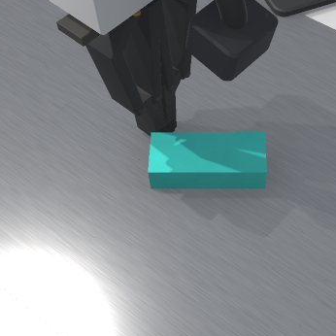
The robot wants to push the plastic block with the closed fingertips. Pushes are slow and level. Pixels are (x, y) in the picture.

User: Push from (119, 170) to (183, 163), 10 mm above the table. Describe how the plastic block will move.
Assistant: It slides along with almost no turn.
